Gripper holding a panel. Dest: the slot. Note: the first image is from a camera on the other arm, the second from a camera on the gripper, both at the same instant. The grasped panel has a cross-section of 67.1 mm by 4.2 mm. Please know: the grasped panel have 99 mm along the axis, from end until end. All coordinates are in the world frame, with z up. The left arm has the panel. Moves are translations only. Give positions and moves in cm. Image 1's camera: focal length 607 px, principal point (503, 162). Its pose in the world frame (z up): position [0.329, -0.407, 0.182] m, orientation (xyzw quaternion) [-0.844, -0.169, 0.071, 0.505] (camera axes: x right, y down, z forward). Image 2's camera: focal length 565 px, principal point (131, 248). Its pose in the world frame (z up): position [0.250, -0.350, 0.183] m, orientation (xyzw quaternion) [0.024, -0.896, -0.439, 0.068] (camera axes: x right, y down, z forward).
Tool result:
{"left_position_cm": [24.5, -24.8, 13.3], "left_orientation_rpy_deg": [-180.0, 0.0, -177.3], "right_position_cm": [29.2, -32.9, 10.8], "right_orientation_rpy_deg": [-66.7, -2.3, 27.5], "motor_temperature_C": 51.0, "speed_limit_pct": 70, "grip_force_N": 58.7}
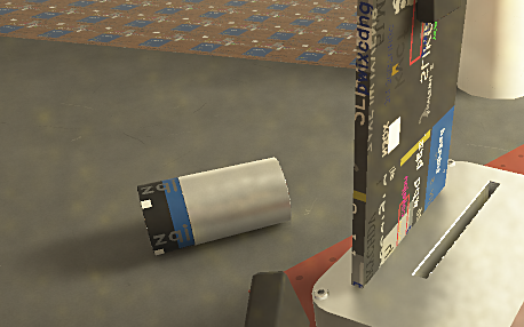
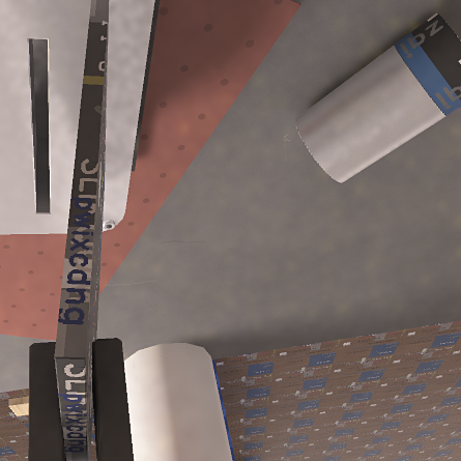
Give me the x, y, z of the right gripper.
[29.2, -32.9, 10.8]
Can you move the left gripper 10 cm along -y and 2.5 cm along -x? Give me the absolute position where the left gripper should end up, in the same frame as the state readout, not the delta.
[22.0, -34.8, 13.3]
